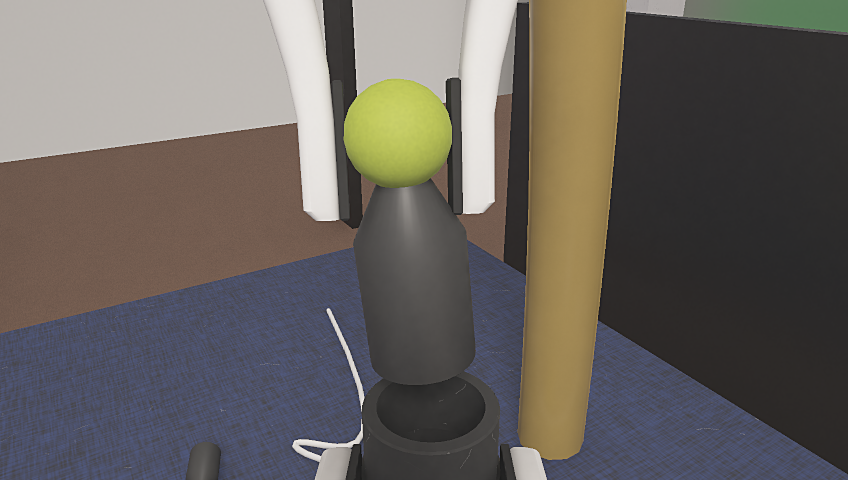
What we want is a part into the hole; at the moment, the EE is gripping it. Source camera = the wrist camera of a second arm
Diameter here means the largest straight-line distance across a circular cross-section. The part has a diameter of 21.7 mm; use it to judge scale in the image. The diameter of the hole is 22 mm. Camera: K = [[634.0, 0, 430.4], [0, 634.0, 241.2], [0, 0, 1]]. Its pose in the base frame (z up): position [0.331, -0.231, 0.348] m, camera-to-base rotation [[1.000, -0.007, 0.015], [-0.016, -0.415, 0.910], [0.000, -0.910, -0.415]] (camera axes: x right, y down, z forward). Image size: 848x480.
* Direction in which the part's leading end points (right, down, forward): [0.09, 0.92, 0.38]
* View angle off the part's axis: 58°
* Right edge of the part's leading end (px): (473, 351)
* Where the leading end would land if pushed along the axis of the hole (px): (423, 384)

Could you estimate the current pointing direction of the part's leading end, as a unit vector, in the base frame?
[0.09, -0.04, -0.99]

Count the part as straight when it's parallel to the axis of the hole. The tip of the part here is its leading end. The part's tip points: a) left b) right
b

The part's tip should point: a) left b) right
a

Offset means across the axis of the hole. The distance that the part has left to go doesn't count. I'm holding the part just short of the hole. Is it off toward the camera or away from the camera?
It's off away from the camera.

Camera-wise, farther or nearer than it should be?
Farther

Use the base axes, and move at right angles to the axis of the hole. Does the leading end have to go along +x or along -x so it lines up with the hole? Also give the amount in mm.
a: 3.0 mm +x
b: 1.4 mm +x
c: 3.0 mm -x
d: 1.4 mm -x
b
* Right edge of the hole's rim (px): (485, 404)

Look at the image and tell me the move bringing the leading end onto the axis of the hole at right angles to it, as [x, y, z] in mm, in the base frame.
[1.4, -6.7, 0.1]

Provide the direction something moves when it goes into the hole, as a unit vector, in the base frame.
[0.00, -0.01, -1.00]

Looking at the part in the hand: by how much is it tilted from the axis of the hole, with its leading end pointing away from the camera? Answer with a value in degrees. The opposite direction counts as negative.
-2
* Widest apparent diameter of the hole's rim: 109 px
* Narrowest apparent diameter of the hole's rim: 70 px

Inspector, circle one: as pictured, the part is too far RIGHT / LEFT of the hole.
Left
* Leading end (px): (423, 356)
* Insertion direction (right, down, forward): [0.00, 0.92, 0.40]
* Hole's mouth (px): (430, 404)

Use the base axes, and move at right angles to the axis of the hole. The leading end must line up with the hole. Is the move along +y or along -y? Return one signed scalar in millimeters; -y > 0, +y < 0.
+6.7
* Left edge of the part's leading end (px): (373, 360)
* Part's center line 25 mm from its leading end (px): (410, 244)
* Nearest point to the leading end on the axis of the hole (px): (430, 375)

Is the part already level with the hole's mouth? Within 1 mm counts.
No
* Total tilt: 6°
